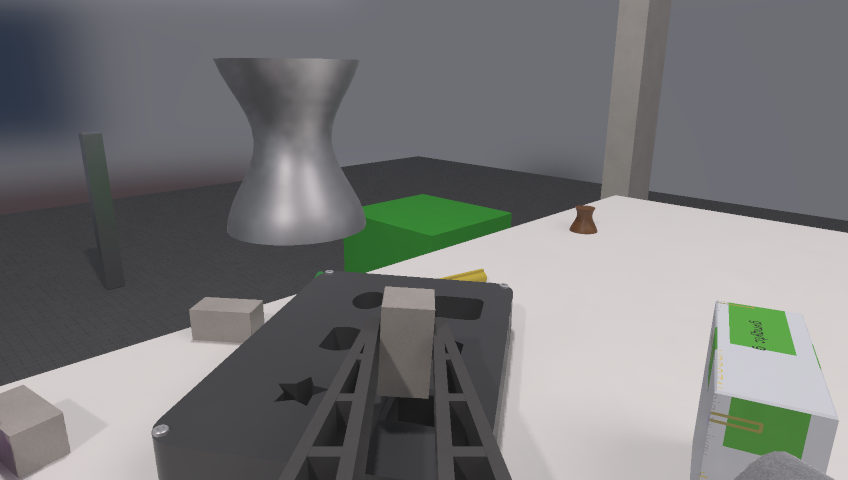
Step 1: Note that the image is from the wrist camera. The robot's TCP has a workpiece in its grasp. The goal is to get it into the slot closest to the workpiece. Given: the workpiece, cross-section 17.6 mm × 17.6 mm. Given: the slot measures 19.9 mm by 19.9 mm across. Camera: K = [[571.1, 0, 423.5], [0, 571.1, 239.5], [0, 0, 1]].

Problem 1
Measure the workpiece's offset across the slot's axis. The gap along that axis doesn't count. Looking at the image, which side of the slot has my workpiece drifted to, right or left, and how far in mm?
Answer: Left, 5 mm

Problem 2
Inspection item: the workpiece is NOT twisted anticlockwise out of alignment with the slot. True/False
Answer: False

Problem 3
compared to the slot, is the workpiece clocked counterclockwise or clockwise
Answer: counterclockwise

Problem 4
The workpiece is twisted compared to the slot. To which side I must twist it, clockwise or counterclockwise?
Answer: Clockwise

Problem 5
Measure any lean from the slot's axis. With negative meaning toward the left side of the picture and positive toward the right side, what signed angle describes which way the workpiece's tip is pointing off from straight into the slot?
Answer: -3°
